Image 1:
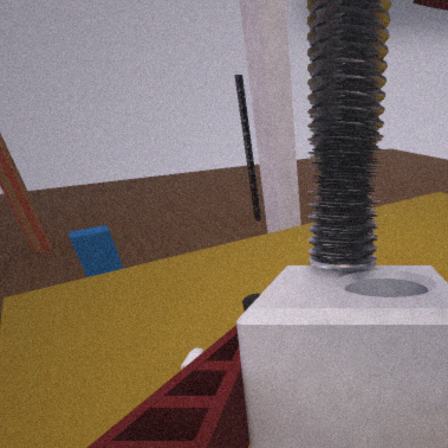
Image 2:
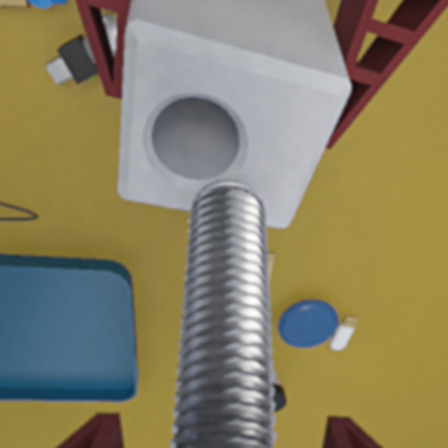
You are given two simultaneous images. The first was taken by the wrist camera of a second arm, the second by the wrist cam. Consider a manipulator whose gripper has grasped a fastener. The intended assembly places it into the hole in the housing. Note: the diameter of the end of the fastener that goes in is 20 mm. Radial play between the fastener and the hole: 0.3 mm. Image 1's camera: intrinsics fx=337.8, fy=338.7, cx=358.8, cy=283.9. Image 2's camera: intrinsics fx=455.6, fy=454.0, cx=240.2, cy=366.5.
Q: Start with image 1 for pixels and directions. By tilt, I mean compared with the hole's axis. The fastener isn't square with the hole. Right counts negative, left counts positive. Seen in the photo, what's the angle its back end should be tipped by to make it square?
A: 2°
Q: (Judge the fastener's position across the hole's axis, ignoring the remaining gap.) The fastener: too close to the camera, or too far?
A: Too far
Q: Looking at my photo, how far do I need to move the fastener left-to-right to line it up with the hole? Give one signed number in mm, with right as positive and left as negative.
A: +11.5 mm
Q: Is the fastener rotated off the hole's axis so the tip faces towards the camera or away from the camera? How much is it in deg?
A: 0 degrees
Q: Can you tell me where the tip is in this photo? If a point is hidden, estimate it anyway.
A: (342, 263)
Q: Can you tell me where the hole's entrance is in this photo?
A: (386, 281)
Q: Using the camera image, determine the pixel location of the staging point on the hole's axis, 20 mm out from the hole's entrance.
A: (388, 197)
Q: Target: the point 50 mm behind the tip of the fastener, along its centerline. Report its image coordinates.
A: (347, 63)
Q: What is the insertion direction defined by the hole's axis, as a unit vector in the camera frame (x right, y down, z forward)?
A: [0.00, 0.96, 0.28]
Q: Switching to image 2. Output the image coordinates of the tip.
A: (228, 210)
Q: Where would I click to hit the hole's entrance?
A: (196, 146)
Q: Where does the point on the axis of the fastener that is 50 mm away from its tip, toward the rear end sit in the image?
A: (225, 373)
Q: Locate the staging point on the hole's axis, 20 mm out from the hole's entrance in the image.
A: (194, 204)
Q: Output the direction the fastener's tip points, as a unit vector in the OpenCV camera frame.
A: [0.00, -0.85, 0.53]
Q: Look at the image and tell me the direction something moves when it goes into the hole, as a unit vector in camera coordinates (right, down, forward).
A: [-0.04, -0.86, 0.52]
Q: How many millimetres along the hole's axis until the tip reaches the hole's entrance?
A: 1.2 mm
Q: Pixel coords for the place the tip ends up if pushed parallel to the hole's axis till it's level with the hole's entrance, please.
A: (228, 207)
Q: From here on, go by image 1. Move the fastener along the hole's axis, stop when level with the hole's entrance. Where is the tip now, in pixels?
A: (342, 267)
